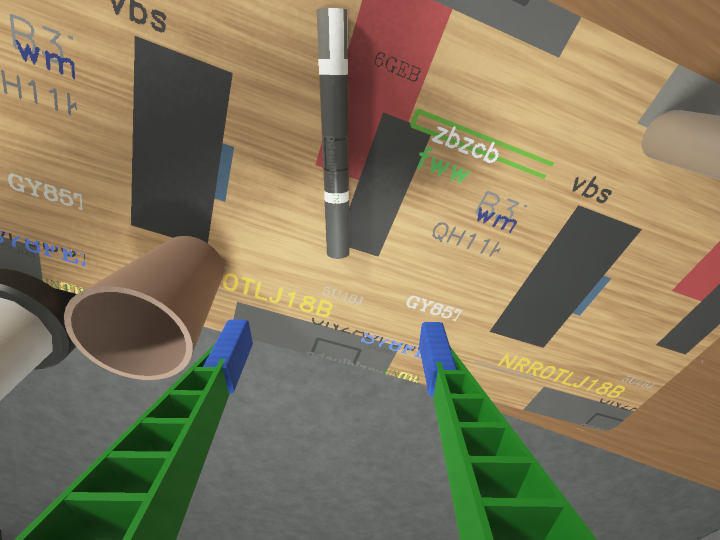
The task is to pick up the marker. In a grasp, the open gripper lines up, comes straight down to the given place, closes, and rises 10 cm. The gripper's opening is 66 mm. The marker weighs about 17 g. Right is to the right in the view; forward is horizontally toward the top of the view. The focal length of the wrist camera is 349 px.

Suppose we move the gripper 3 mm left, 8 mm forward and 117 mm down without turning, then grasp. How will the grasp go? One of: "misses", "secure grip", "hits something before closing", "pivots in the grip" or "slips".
secure grip

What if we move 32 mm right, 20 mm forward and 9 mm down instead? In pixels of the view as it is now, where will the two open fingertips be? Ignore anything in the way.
(332, 276) and (505, 278)

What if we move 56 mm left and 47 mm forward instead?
(55, 218) and (259, 221)

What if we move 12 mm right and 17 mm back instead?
(287, 364) and (445, 366)

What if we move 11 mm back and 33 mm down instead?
(273, 305) and (408, 306)

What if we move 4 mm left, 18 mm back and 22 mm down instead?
(260, 330) and (400, 332)

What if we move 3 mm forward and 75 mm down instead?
(286, 240) and (402, 242)

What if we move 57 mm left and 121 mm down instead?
(218, 216) and (313, 217)

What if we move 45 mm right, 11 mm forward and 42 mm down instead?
(366, 256) and (504, 258)
